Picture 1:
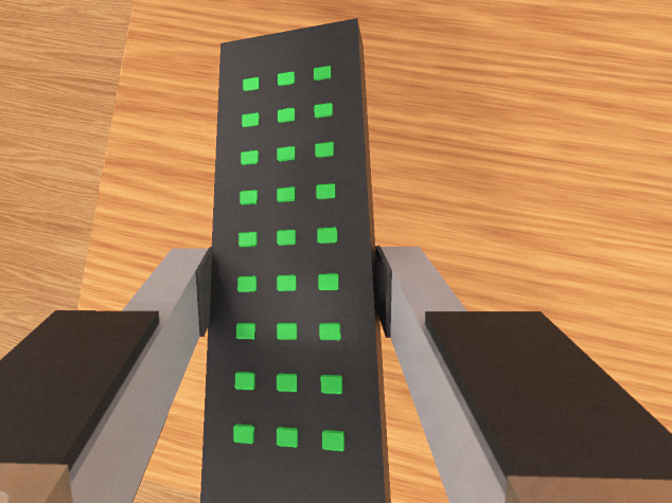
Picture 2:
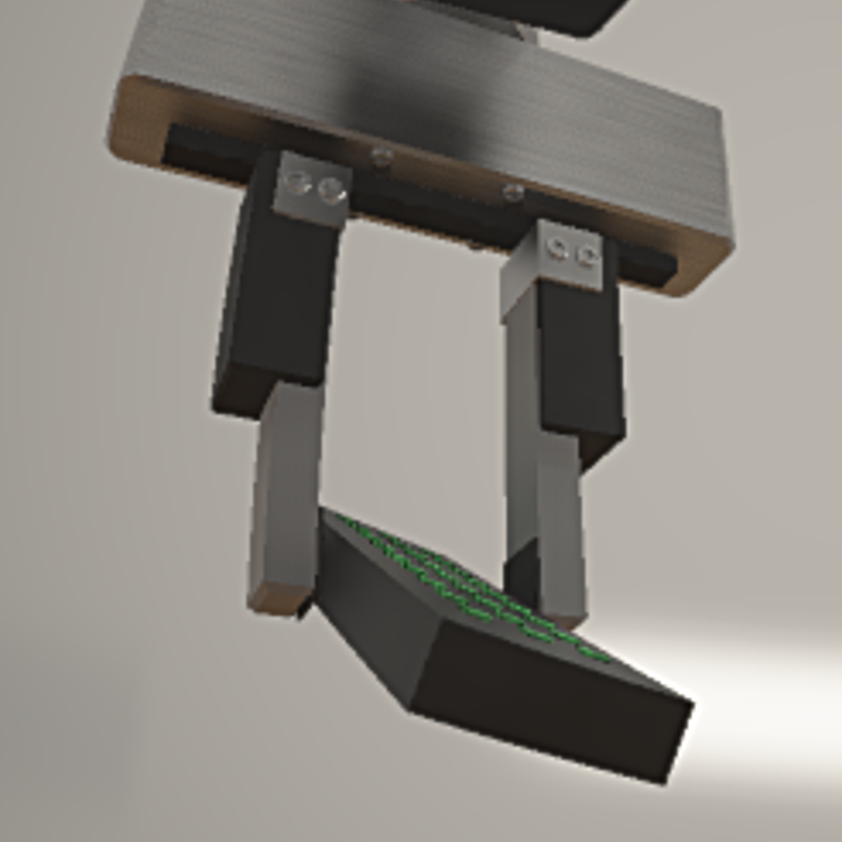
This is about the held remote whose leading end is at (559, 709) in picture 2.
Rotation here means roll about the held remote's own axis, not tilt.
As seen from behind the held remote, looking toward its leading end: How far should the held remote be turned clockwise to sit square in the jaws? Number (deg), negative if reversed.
13
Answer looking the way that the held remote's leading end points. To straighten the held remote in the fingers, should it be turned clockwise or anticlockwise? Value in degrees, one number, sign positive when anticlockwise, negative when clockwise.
-13
